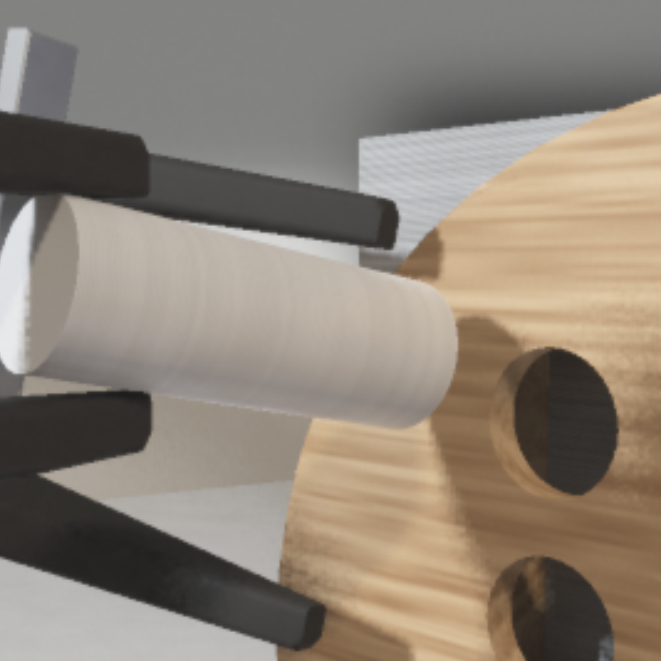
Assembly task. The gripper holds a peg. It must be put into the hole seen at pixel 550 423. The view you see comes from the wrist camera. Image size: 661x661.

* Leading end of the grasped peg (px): (403, 355)
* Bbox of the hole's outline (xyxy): [489, 347, 617, 500]
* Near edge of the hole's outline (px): (617, 419)
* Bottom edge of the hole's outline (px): (559, 500)
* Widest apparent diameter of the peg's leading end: 150 px
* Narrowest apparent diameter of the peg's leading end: 101 px
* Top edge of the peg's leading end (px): (405, 281)
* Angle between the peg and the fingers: 11.9°
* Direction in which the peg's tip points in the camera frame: [0.80, 0.15, 0.59]
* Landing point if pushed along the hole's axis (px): (463, 350)

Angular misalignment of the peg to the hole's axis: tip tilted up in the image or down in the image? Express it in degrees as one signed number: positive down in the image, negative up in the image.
11.4

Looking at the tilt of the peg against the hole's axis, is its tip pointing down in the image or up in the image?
Down

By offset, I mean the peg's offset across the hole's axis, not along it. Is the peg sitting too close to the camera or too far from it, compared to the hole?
Too far

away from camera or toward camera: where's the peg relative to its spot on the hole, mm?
away from camera, 12 mm

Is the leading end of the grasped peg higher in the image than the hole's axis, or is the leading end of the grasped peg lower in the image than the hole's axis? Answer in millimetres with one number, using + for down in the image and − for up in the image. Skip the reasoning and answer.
-10

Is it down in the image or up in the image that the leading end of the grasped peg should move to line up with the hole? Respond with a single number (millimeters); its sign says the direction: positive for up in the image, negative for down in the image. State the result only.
-10

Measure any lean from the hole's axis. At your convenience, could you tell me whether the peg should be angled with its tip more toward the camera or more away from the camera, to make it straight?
Away
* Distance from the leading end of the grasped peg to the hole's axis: 16 mm
